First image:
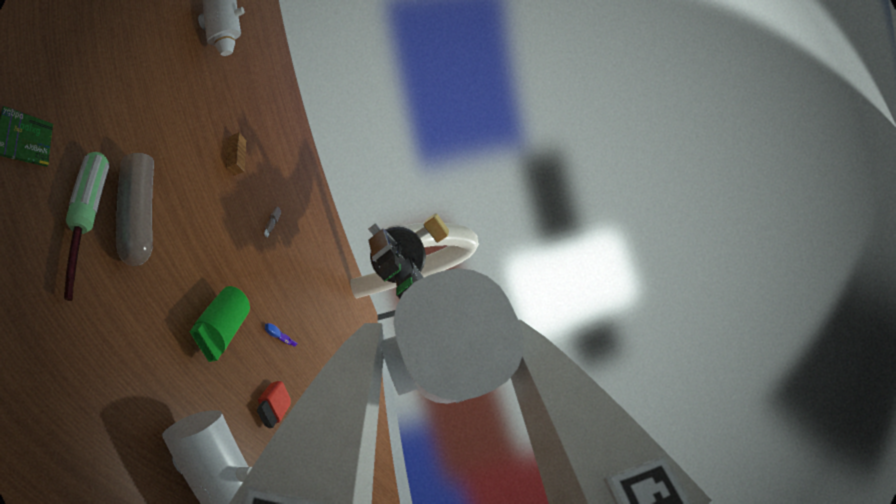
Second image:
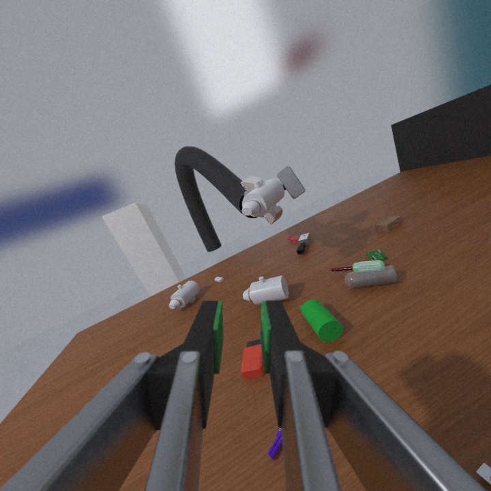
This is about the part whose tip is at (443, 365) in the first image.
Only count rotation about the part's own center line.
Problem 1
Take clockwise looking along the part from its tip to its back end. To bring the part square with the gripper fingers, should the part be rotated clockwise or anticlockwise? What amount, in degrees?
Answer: Anticlockwise, 19°

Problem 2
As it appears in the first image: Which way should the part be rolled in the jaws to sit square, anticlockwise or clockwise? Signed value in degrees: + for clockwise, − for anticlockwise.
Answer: 19

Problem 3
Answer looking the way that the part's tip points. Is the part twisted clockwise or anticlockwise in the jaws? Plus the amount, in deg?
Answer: Anticlockwise, 19°

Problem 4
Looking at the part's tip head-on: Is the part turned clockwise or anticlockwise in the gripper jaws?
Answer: Clockwise
